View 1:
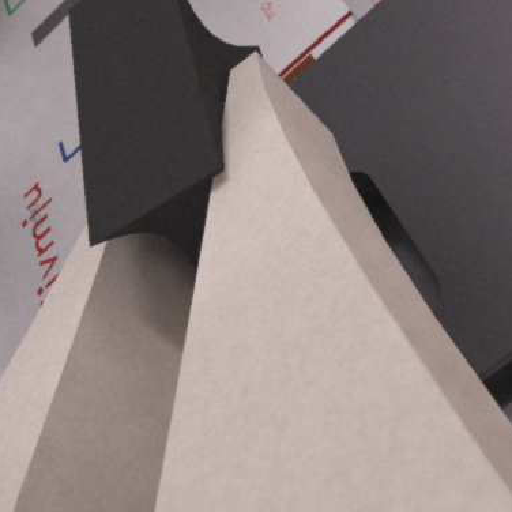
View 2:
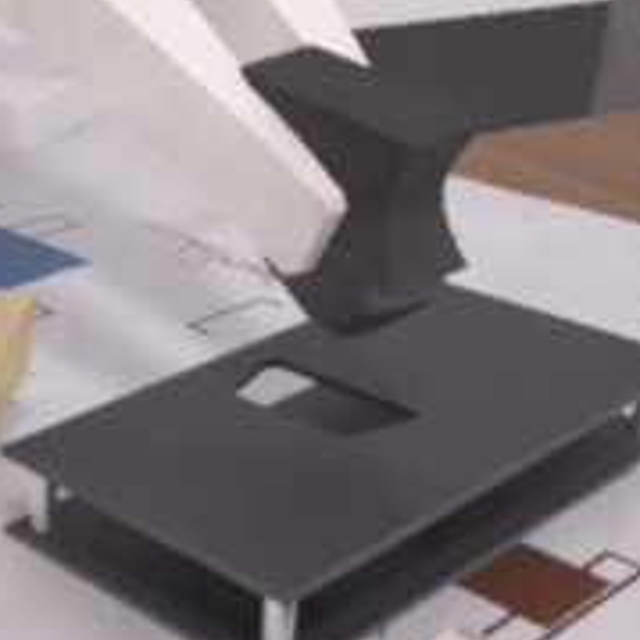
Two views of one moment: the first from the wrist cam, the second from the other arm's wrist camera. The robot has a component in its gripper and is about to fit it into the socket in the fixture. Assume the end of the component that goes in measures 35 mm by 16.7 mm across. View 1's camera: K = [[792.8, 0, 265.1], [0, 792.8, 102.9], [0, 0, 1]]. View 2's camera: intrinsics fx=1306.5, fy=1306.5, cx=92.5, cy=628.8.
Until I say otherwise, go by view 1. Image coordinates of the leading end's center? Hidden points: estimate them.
(299, 218)
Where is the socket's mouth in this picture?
(360, 258)
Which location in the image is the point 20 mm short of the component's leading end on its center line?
(229, 158)
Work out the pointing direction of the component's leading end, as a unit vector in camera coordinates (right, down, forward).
[0.52, 0.52, 0.68]
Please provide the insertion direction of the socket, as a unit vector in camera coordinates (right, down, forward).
[0.57, 0.39, 0.72]
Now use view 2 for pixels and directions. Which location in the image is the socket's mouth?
(315, 398)
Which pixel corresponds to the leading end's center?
(336, 321)
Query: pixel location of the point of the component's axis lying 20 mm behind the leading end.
(347, 218)
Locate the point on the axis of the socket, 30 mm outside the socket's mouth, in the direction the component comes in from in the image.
(330, 244)
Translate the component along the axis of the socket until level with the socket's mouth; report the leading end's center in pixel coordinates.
(328, 403)
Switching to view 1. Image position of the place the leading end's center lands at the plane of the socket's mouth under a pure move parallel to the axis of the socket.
(351, 245)
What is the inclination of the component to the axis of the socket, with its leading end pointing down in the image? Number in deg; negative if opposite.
8.3
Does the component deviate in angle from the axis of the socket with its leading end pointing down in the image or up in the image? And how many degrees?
down, 8.3 degrees
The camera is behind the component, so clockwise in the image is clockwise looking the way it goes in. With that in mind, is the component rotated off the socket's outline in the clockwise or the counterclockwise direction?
It's rotated off in the clockwise direction.
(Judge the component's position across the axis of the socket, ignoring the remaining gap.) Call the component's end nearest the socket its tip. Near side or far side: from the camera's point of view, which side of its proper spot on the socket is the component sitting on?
Far side
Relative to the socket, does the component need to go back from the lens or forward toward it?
Forward toward the lens, 3 mm.
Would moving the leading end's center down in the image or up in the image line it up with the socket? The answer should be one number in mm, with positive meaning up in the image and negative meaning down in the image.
-1
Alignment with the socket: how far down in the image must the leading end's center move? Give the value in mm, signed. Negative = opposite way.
1
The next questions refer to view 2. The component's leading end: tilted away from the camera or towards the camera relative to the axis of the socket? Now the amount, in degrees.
away, 8.5 degrees
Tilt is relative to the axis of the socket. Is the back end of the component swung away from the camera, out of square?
No
